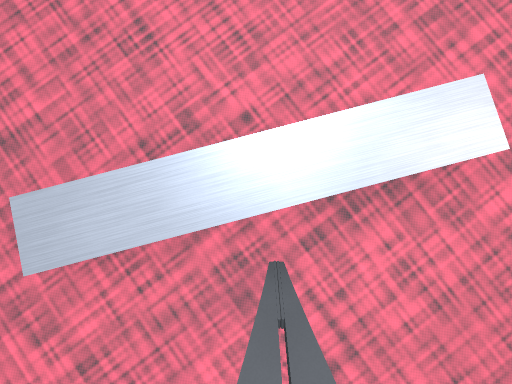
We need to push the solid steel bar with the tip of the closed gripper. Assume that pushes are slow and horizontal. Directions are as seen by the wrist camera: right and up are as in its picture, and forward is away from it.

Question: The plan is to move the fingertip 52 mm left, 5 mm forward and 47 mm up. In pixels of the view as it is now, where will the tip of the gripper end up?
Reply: (186, 182)

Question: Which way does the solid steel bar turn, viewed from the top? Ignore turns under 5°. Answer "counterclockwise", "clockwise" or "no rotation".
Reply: clockwise
